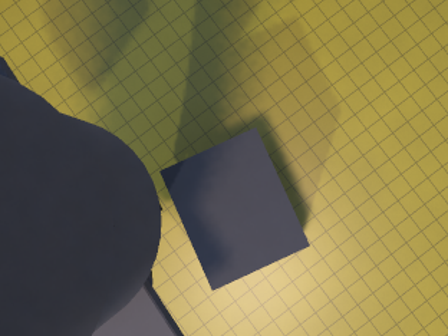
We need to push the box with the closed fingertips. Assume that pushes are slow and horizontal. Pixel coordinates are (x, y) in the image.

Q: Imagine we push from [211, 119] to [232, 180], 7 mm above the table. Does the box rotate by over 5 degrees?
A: No
